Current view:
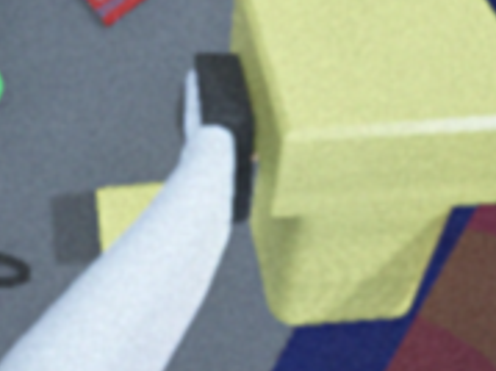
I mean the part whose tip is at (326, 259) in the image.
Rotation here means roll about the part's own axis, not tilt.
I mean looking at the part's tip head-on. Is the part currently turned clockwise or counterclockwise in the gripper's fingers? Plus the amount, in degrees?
5 degrees clockwise
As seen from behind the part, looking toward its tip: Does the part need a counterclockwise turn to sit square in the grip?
no
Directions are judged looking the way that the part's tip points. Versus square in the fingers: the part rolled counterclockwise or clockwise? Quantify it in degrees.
5 degrees counterclockwise
